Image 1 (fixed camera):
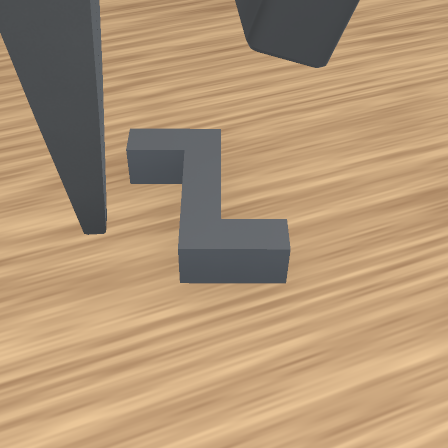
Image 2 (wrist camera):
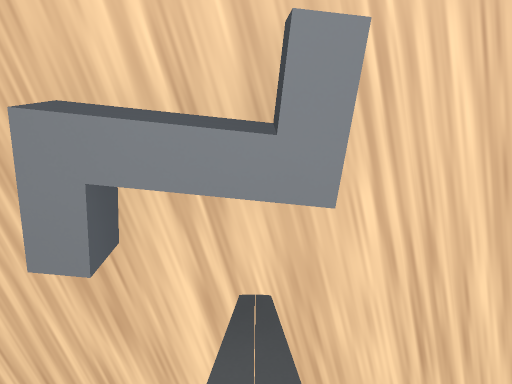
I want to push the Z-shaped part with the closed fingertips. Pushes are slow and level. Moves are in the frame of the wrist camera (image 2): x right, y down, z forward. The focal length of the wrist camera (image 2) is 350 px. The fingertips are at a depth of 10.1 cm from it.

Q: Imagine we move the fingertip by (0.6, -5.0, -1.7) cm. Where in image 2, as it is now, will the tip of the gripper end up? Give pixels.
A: (282, 120)

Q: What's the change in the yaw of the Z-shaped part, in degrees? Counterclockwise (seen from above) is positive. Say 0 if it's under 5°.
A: 26
